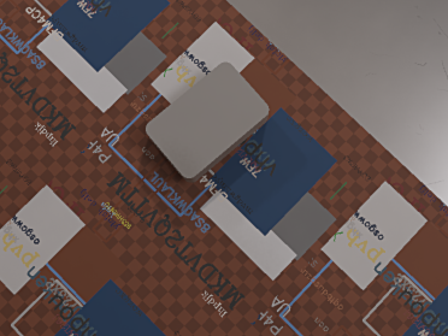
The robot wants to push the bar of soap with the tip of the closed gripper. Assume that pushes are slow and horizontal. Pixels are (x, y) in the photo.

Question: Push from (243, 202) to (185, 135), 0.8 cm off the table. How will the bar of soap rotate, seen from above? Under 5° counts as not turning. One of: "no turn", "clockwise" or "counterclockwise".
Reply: clockwise
